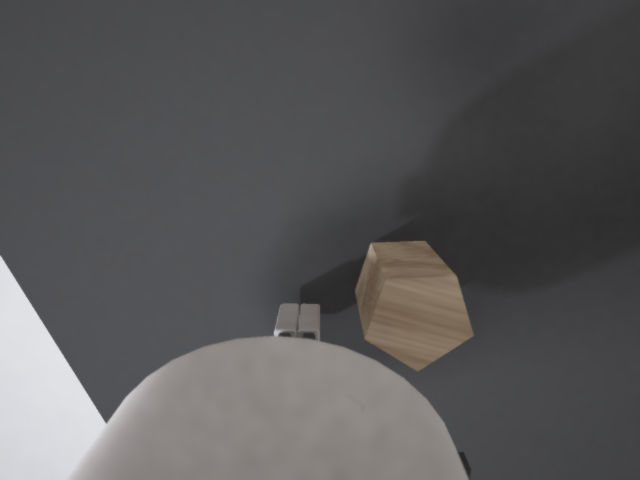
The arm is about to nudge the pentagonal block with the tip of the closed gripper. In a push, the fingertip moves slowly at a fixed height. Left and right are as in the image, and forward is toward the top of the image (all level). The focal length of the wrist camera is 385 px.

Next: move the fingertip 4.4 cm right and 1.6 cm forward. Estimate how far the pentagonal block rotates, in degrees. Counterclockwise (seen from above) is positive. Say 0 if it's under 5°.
0

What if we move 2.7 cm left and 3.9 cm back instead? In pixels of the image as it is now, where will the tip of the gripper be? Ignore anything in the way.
(244, 390)

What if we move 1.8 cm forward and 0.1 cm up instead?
(299, 281)
